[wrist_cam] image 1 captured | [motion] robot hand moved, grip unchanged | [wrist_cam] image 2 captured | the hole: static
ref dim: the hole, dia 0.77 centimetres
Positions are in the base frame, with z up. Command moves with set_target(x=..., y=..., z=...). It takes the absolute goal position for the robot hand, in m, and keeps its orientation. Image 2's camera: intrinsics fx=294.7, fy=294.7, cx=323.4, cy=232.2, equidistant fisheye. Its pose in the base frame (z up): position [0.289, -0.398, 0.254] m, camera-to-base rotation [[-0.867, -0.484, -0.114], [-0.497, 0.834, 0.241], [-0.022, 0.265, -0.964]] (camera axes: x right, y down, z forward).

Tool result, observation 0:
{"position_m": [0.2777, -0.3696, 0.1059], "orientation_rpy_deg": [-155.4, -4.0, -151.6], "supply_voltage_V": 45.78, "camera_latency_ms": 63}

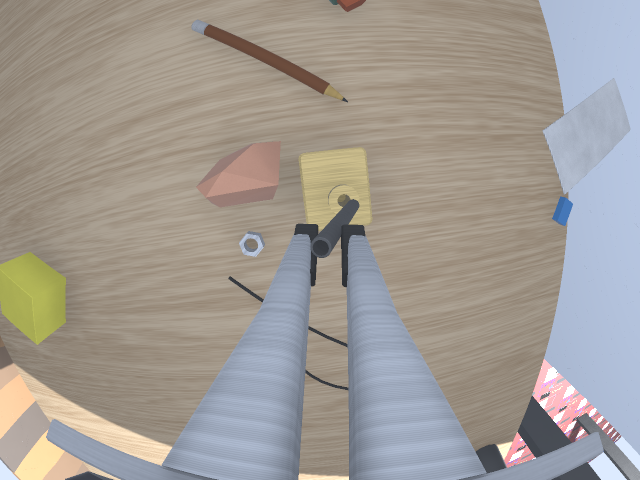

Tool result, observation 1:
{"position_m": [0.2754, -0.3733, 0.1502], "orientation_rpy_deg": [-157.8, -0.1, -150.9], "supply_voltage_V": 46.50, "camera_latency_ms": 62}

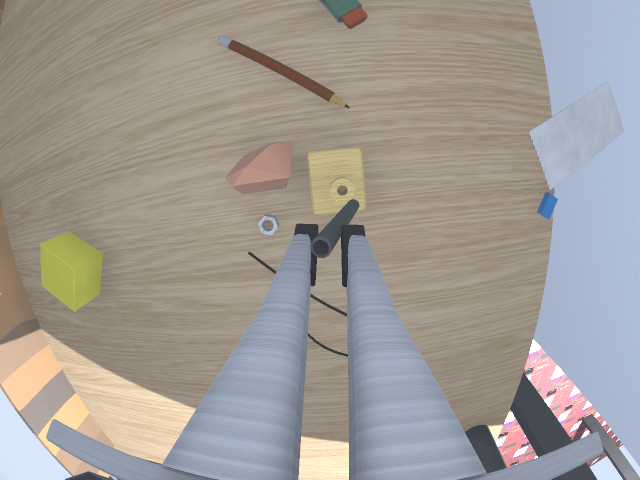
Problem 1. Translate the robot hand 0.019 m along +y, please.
set_target(x=0.2754, y=-0.3543, z=0.1502)
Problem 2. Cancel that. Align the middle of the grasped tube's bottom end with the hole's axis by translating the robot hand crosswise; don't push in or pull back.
set_target(x=0.2795, y=-0.3725, z=0.1502)
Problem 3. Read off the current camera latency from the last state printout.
62 ms
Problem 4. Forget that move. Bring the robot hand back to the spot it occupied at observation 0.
set_target(x=0.2777, y=-0.3696, z=0.1059)
